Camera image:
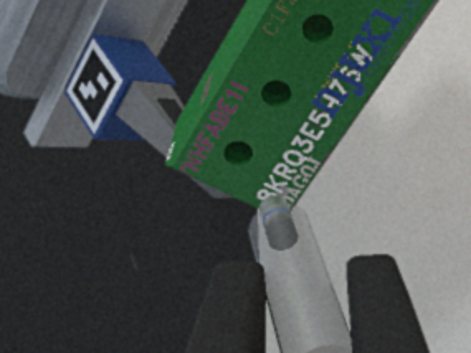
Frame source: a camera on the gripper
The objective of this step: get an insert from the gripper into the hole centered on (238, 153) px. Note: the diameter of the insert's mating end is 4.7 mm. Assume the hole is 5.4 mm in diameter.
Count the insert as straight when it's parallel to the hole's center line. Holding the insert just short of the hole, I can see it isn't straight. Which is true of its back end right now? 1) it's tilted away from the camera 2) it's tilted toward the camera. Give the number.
1
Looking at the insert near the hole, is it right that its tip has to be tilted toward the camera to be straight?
No
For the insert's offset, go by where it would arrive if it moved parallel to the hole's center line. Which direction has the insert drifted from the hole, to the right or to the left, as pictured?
It has drifted to the right.
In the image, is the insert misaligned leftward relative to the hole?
No
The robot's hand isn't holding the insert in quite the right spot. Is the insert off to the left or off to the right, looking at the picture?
It's off to the right.
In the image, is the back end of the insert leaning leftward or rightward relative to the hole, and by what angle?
Rightward, 13°
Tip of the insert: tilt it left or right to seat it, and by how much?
Right by 13°
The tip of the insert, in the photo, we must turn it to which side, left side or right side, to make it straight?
right
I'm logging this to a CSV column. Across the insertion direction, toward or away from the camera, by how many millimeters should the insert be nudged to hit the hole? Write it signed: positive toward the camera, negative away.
-2.2
